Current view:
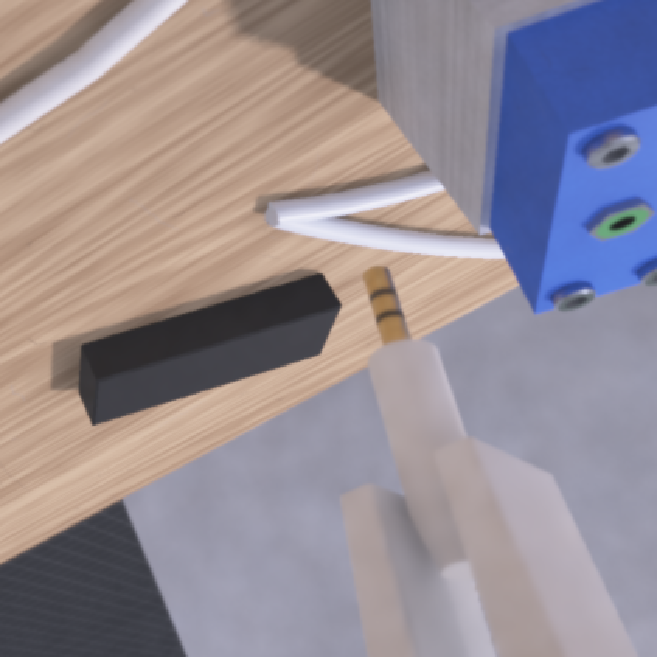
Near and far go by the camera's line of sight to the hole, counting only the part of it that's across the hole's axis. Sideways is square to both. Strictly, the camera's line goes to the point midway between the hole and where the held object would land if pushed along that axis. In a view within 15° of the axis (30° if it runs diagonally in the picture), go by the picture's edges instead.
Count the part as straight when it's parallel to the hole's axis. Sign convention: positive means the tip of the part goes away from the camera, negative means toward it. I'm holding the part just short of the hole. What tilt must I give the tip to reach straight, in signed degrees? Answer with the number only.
-11

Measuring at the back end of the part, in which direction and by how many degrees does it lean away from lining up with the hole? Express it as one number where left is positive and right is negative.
+4°

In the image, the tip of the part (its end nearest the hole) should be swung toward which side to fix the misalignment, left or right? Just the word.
left

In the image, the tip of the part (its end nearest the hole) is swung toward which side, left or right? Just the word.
right

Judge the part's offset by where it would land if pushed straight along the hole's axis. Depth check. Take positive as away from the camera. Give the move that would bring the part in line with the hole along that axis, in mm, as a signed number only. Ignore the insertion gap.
+33.8

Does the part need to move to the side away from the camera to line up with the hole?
Yes

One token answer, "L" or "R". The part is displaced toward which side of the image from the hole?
L
